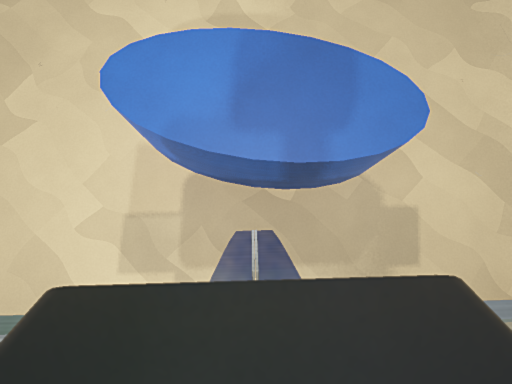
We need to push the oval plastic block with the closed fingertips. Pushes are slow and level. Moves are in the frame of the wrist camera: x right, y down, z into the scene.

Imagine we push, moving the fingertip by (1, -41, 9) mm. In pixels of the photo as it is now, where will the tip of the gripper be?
(257, 144)

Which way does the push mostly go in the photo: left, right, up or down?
up

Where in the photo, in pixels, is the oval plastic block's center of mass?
(260, 118)

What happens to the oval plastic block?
It slides along with almost no turn.

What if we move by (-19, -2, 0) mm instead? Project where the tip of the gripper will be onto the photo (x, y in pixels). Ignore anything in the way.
(210, 230)
